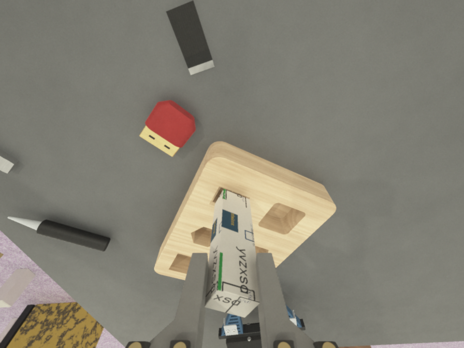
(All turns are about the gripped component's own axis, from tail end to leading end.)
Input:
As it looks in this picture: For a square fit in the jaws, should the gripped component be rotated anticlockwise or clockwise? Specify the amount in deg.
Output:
26.6 deg anticlockwise
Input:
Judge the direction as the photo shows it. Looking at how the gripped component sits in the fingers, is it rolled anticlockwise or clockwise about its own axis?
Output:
clockwise
